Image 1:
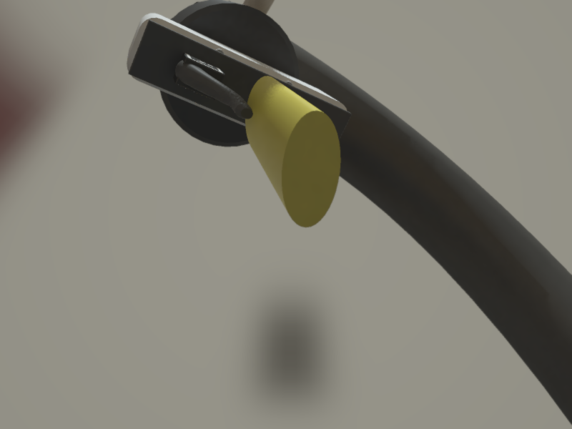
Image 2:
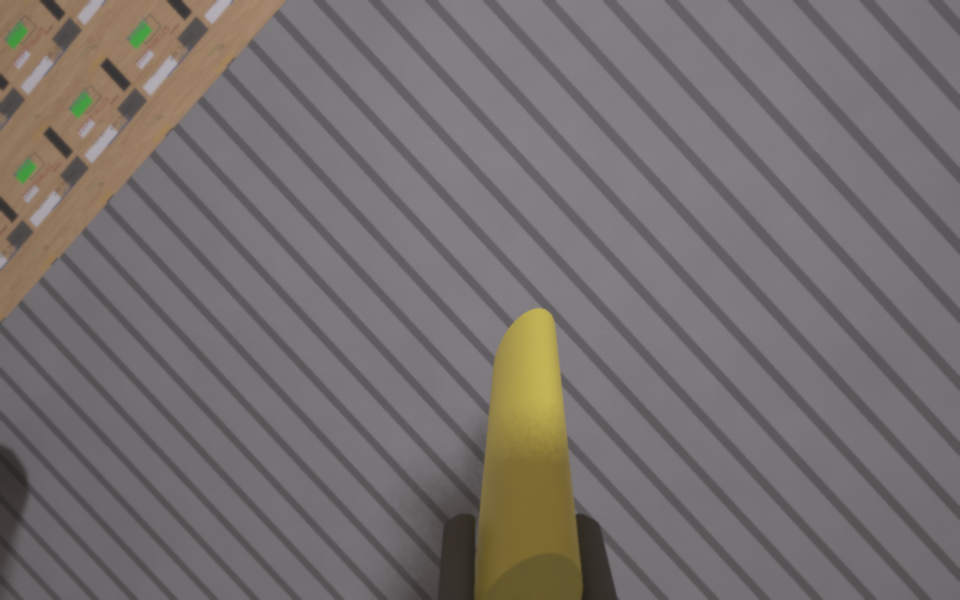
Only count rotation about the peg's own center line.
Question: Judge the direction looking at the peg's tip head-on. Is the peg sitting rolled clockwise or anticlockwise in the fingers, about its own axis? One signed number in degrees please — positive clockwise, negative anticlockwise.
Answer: -20.6
